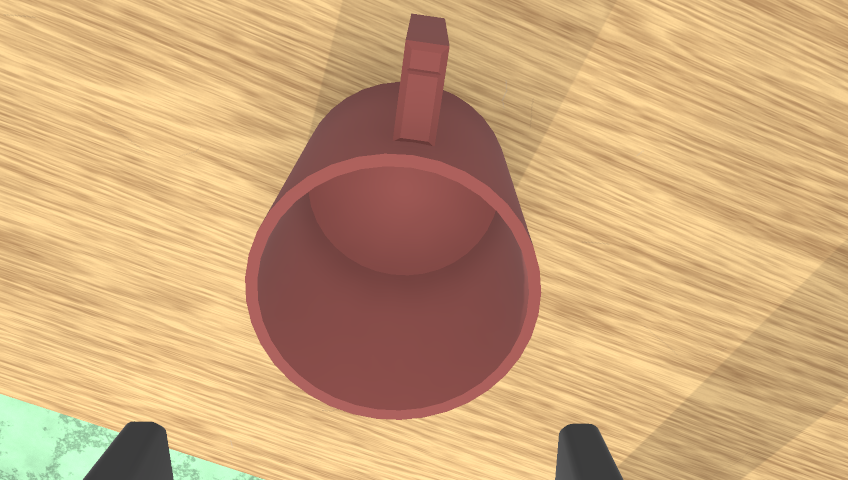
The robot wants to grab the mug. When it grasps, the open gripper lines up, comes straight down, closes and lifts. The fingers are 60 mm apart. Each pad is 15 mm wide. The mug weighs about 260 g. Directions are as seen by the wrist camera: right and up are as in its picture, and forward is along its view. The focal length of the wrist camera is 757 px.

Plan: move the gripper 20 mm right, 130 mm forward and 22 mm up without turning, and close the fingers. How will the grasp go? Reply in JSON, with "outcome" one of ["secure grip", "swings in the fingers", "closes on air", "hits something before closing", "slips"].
{"outcome": "secure grip"}

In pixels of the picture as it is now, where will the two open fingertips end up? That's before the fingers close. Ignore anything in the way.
(364, 274) and (548, 274)

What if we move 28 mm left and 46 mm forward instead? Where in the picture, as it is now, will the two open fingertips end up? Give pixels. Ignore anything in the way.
(110, 395) and (388, 397)

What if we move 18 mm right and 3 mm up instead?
(288, 436) and (675, 438)
